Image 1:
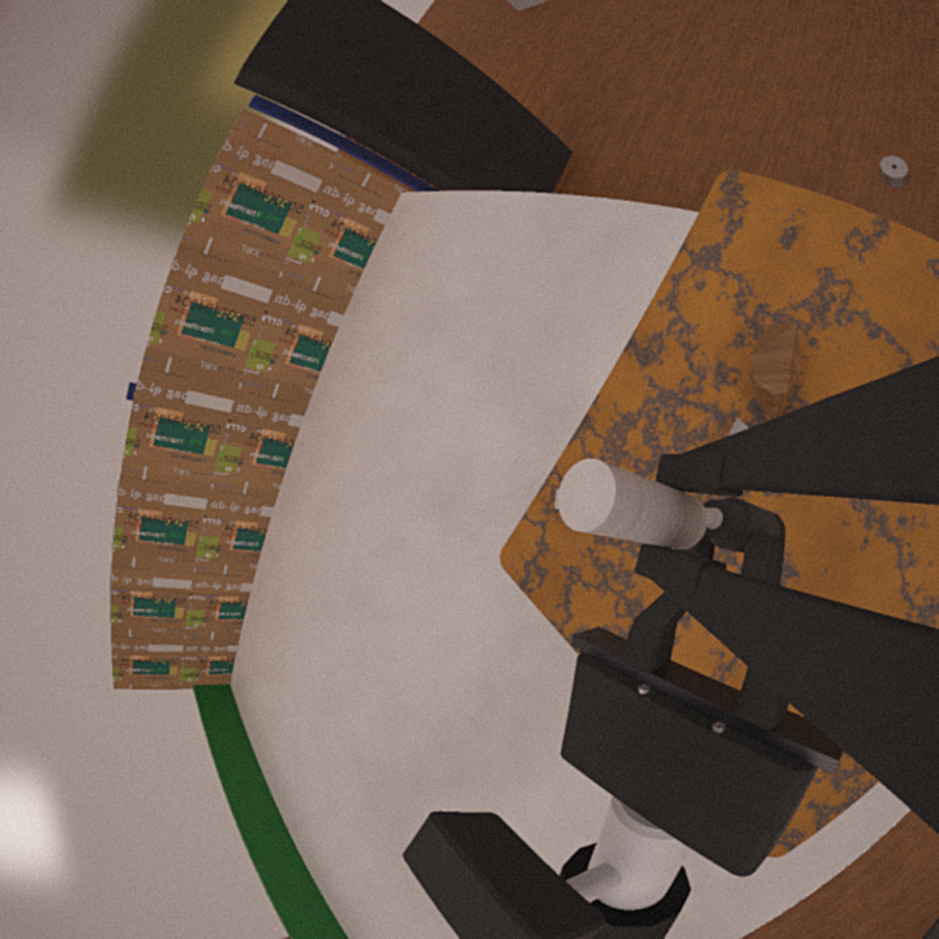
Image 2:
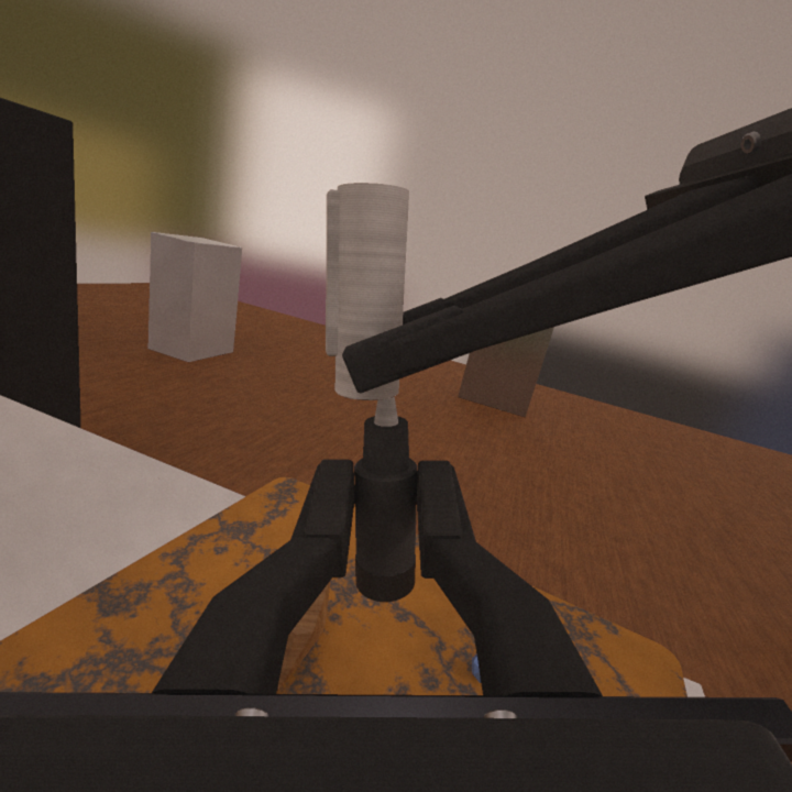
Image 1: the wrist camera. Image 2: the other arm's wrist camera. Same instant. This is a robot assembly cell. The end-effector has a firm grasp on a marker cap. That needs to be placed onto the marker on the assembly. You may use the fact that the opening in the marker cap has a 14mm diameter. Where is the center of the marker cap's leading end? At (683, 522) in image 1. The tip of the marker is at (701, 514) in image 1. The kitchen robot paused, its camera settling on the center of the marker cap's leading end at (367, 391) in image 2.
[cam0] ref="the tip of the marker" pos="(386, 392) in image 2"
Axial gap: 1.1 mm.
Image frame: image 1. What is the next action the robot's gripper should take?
Tilt the marker cap's rear end 2 degrees away from the viewer, pivoting on its leading end. Move the marker cap 3.4 mm toward the top of the picture and 4.7 mm toward the viewer. Then push it straight on.
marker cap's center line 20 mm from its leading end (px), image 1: (649, 512)
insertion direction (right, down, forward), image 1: [0.82, 0.20, 0.54]
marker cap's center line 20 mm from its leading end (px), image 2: (369, 312)
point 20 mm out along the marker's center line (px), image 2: (386, 315)
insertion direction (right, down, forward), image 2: [-0.01, 0.96, 0.29]
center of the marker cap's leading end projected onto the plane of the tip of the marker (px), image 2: (367, 395)
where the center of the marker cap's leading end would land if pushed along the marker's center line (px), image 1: (685, 522)
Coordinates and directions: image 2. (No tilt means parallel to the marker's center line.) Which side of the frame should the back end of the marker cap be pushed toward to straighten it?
Left
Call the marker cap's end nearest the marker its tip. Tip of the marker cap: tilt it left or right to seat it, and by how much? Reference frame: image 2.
Right by 2°
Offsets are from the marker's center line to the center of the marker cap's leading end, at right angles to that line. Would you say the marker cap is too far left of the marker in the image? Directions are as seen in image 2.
Yes
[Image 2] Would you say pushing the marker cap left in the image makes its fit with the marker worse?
Yes
